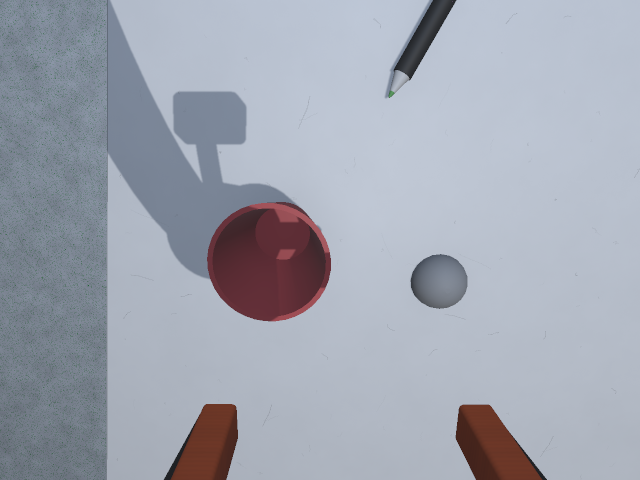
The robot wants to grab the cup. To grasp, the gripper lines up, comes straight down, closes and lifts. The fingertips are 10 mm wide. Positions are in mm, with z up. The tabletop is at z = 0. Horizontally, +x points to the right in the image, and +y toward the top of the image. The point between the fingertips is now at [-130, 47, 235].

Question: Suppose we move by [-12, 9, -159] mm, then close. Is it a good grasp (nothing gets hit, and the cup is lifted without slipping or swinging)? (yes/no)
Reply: yes

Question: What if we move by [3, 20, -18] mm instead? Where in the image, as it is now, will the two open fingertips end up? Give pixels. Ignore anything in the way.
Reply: [253, 332] and [449, 333]

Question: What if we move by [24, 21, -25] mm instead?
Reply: [316, 319] and [500, 320]

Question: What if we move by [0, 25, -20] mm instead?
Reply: [246, 315] and [440, 316]
